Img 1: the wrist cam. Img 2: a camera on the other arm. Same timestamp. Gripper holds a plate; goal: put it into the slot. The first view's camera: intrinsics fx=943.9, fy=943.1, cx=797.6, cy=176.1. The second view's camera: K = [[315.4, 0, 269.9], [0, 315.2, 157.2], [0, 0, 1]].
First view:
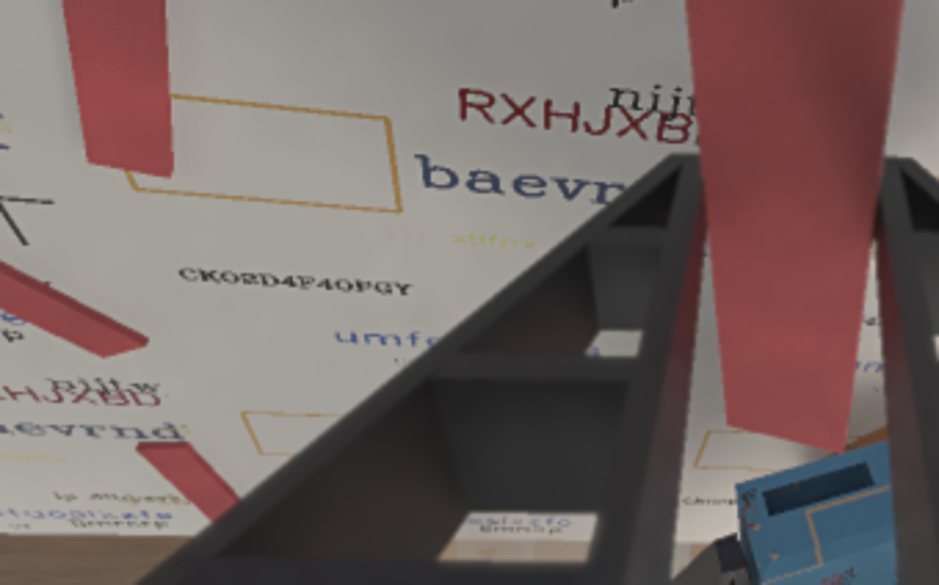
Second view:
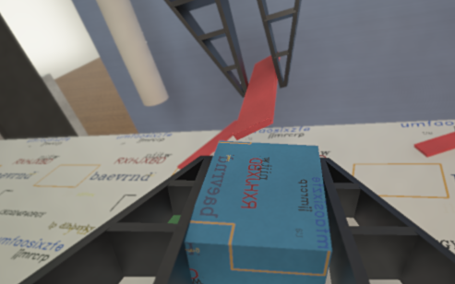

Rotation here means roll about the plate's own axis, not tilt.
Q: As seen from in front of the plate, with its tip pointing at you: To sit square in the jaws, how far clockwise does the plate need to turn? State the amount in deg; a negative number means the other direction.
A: 14
